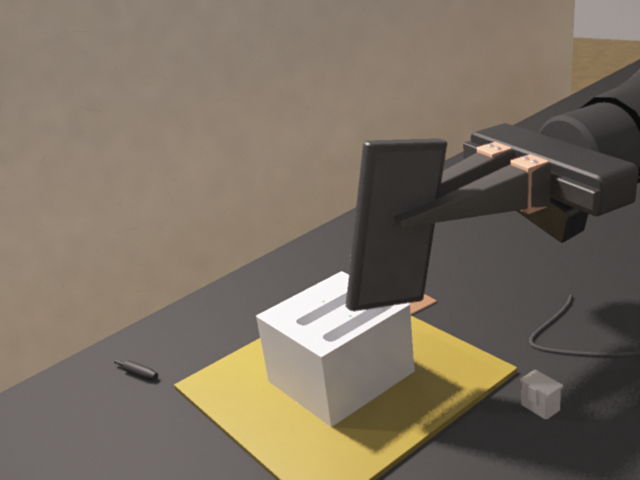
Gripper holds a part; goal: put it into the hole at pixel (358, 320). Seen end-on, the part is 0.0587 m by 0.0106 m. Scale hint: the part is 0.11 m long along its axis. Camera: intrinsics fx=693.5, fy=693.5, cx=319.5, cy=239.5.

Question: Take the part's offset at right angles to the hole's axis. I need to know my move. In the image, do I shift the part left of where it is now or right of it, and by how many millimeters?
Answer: Left of it, 19 mm

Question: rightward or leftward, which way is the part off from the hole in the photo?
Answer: rightward

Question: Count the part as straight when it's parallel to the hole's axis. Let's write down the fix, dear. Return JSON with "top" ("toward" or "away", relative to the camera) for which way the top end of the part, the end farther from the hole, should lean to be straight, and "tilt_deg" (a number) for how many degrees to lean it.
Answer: {"top": "toward", "tilt_deg": 6}

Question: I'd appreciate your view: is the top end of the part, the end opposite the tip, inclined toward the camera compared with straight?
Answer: No

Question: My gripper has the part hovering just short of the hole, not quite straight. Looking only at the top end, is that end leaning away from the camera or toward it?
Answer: Away from the camera.

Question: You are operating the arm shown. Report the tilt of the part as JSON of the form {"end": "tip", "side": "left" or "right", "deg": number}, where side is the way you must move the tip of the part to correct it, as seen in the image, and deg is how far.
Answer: {"end": "tip", "side": "right", "deg": 11}

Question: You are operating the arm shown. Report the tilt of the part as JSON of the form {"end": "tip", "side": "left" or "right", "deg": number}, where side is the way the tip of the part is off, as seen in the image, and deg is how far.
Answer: {"end": "tip", "side": "left", "deg": 11}

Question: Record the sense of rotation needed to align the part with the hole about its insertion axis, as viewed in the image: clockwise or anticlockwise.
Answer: anticlockwise

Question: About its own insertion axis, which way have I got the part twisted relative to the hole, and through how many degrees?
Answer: Clockwise, through 13 degrees.

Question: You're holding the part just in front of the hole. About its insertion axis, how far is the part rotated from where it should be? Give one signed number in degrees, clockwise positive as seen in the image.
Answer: +13°
